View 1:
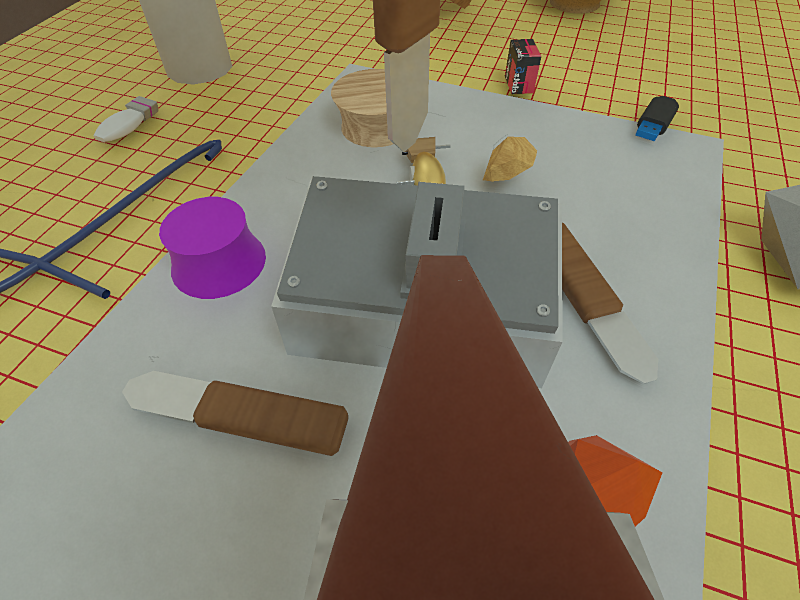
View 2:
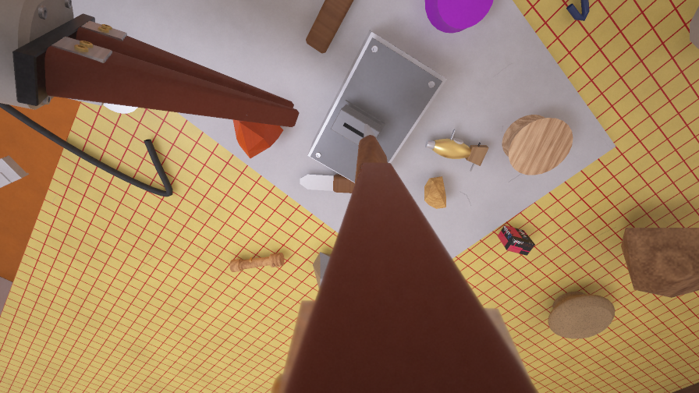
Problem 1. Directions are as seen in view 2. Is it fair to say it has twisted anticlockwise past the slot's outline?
No

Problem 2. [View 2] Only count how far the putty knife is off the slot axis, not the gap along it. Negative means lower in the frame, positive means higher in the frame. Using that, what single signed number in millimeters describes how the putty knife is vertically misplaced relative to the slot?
+4.3 mm

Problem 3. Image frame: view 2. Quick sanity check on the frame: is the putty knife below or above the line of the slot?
Above

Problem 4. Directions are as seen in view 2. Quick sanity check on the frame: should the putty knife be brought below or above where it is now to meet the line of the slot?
Below

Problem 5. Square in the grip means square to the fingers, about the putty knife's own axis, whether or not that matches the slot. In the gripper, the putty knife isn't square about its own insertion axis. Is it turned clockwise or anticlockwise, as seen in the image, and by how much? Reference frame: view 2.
anticlockwise, 31°

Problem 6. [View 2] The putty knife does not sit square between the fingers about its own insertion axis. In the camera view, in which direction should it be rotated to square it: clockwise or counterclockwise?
Clockwise

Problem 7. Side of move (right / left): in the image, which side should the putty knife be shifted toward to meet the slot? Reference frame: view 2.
Left

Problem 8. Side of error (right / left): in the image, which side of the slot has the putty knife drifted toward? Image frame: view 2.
Right

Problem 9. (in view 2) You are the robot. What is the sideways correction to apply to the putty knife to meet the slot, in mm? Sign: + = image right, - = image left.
-14.5 mm

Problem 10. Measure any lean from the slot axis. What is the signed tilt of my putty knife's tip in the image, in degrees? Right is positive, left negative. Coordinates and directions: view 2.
-5°

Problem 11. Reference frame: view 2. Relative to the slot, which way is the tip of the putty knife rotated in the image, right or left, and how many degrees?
Left, 5 degrees

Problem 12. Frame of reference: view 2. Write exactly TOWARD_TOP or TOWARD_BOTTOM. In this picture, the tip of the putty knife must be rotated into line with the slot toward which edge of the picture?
TOWARD_BOTTOM

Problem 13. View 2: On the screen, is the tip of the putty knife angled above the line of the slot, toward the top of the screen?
Yes

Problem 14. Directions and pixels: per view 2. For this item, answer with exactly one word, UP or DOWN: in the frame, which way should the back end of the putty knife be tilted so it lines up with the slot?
UP
